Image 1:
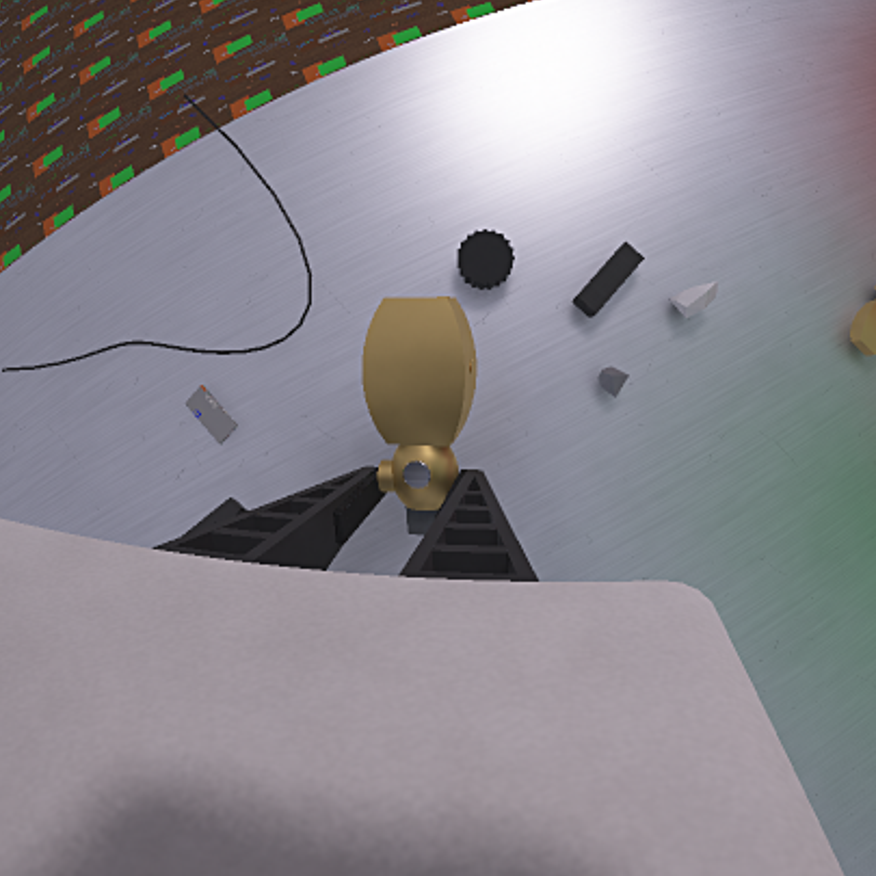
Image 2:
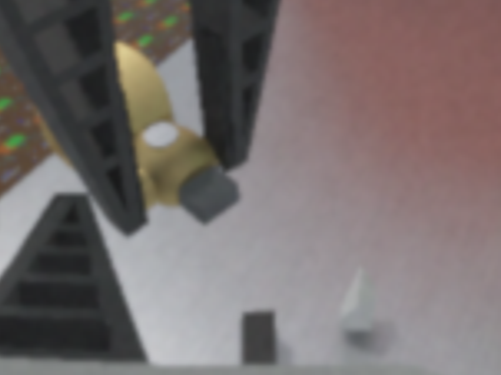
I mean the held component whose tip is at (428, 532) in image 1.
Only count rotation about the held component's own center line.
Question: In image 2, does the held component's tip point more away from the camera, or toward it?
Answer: Toward
